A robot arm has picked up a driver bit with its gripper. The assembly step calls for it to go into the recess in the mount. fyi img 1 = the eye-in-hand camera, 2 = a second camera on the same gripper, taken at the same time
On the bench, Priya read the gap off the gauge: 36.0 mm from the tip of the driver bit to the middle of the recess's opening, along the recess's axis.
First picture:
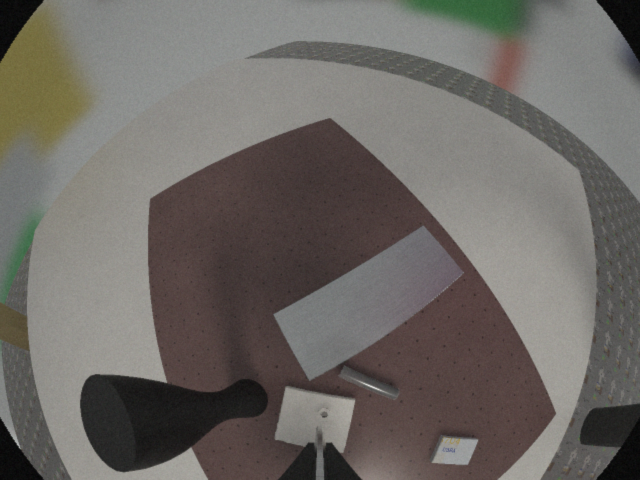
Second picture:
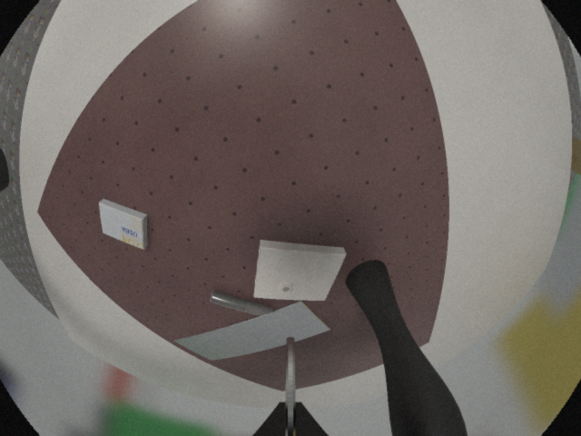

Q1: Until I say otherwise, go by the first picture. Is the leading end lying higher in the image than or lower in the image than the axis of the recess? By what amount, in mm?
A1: 0 mm
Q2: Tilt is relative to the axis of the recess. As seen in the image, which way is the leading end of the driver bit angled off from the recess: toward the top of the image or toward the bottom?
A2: bottom
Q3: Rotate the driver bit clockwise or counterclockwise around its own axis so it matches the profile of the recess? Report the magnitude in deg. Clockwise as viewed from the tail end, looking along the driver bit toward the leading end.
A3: Unclear from this view: probably between 48 deg clockwise and 6 deg clockwise. A closer look or another angle would help.
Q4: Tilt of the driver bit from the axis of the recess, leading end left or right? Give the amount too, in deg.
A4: left, 5 deg
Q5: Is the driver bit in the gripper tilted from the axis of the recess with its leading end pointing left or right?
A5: left
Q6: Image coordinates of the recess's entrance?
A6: (324, 414)
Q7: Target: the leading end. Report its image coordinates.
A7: (320, 428)
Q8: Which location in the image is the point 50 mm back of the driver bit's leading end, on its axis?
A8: (320, 457)
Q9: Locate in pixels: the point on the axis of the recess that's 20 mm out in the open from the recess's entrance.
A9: (322, 421)
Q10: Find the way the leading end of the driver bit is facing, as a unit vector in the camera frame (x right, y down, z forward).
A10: [0.00, 0.54, 0.84]
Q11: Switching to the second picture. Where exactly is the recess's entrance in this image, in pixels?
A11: (285, 289)
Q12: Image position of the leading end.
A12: (290, 338)
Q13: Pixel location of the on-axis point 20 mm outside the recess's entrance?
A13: (288, 314)
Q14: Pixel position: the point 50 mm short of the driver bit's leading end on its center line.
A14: (290, 427)
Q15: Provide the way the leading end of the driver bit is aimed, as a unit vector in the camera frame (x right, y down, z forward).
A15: [0.00, -0.54, 0.84]
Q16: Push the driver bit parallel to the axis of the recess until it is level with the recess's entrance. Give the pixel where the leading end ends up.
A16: (285, 289)
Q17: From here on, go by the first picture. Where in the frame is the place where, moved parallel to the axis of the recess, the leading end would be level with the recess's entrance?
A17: (324, 415)
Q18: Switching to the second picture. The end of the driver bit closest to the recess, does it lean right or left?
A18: It leans right.
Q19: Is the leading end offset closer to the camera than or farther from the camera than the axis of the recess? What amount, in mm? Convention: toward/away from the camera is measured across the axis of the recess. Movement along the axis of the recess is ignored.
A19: 0 mm
